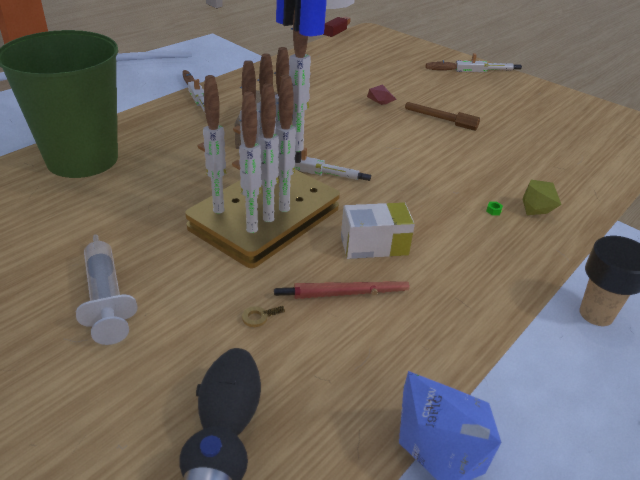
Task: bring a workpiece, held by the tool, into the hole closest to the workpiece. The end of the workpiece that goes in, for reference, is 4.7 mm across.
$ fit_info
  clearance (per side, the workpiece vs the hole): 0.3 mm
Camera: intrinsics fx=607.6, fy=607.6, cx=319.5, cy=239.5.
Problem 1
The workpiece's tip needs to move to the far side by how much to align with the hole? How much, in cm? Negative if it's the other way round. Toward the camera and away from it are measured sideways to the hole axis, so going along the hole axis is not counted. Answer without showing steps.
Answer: 0.34

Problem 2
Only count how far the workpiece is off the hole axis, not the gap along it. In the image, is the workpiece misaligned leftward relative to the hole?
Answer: Yes

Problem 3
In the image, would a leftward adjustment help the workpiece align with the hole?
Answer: No

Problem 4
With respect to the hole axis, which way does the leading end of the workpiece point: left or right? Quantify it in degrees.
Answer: 0°

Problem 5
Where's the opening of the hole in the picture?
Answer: (299, 199)

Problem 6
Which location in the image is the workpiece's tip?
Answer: (297, 161)

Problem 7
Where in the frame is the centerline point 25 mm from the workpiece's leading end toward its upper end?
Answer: (298, 125)

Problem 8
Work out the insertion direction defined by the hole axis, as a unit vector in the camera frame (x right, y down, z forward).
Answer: [-0.05, 0.78, 0.62]

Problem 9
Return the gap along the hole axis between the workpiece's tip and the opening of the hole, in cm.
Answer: 3.09

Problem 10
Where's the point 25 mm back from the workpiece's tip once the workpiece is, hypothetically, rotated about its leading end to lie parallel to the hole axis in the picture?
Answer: (298, 125)

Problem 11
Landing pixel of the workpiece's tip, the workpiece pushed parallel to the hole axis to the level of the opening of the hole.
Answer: (296, 202)

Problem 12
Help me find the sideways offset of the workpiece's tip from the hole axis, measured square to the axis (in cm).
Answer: 0.40
